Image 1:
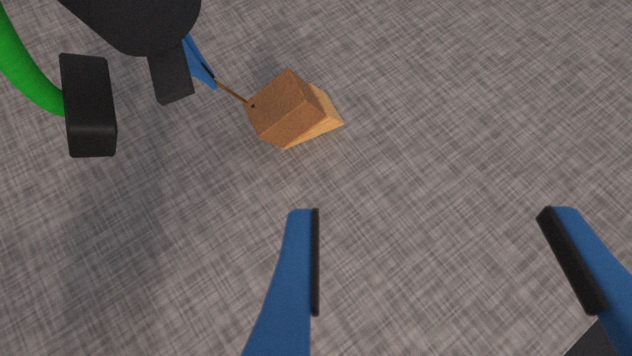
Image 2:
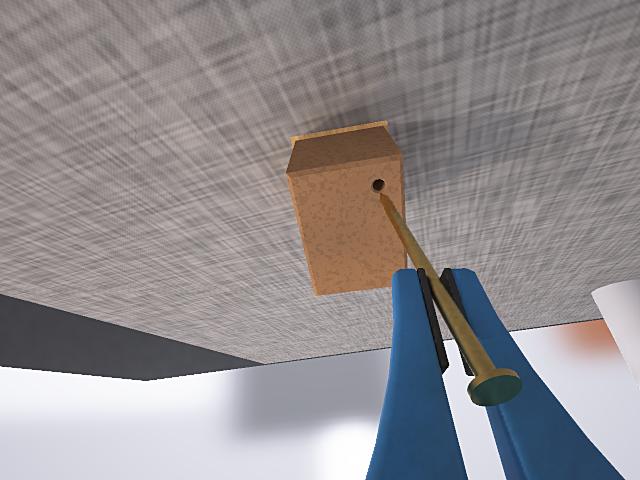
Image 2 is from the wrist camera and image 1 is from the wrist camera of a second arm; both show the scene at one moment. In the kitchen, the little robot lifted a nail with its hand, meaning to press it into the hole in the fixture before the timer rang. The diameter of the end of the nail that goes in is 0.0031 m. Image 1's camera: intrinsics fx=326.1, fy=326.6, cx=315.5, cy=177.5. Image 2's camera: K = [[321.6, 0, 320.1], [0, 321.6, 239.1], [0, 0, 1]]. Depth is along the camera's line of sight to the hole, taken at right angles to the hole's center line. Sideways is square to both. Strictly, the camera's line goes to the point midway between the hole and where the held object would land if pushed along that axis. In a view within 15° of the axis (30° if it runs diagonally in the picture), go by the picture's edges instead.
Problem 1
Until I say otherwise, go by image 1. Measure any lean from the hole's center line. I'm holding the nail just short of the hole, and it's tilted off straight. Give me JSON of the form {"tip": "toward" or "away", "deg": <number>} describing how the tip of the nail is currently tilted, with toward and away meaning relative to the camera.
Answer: {"tip": "toward", "deg": 4}
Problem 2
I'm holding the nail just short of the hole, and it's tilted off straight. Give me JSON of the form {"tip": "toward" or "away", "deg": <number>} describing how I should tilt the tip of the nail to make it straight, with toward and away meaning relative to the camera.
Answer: {"tip": "away", "deg": 4}
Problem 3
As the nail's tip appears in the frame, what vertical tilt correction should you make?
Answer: Tip tilted up
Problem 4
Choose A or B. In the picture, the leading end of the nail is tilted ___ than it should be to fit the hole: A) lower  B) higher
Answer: A
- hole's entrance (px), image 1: (252, 105)
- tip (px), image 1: (247, 103)
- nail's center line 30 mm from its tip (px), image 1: (223, 87)
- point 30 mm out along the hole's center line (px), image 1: (229, 93)
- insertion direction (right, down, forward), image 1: [0.41, 0.12, 0.90]
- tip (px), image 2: (381, 193)
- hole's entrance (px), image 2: (379, 185)
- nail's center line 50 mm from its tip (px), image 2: (449, 310)
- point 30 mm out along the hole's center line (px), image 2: (396, 232)
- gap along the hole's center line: 6.5 mm
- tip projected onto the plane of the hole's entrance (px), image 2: (378, 185)
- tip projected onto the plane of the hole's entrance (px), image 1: (252, 105)
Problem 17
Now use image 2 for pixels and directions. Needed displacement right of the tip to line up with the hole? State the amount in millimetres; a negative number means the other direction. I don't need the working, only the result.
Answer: 0.3
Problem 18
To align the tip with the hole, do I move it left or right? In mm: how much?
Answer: right, 0.3 mm
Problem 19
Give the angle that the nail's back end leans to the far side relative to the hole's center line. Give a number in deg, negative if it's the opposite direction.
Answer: 2
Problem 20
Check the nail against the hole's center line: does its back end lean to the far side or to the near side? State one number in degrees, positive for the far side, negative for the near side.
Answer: 2
